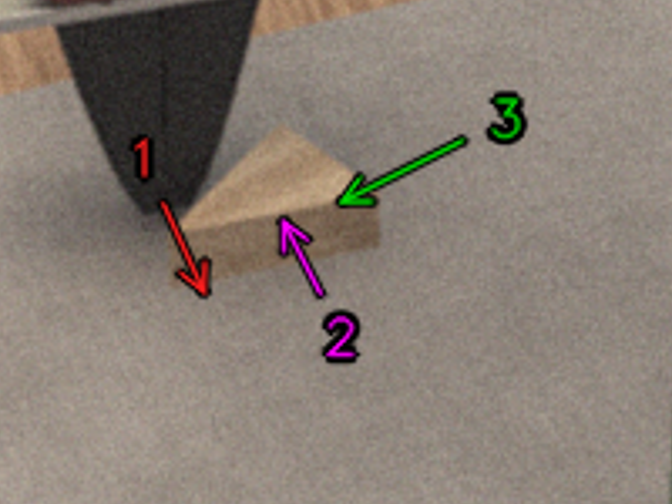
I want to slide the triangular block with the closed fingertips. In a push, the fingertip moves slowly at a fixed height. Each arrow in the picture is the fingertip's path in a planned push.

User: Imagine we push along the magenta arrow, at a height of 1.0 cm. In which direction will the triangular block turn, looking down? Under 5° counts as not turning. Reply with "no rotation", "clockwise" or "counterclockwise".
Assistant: no rotation
